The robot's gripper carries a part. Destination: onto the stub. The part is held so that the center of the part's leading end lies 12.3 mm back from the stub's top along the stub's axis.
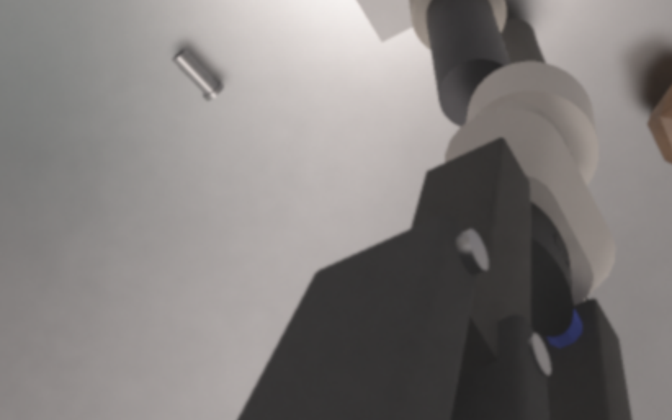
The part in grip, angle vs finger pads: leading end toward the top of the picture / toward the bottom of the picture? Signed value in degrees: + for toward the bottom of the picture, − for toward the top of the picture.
0

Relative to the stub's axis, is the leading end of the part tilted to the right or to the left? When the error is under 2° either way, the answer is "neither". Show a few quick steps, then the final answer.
Leading end at [530, 119]
50 mm back along its center line: [531, 262]
If it were straight, that would be at [583, 278]
The difference has a component of 45.2 px to the left
At about 6.24 px/mm, that's 45.2 / 6.24 = 7.2 mm
Its rear end leans asin(7.2 / 50) = 8° that way, so its leading end points to the right
Answer: right

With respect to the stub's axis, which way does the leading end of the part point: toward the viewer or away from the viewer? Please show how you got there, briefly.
Leading end at [530, 119]
50 mm back along its center line: [531, 262]
If it were straight, that would be at [583, 278]
The difference has a component of 27.4 px toward the viewer
At about 4.95 px/mm, that's 27.4 / 4.95 = 5.5 mm
Its rear end leans asin(5.5 / 50) = 6° that way, so its leading end points away from the viewer
Answer: away
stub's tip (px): [478, 94]
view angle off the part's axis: 27°
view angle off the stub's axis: 30°
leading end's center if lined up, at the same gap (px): [485, 123]
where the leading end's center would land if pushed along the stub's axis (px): [521, 90]
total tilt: 11°
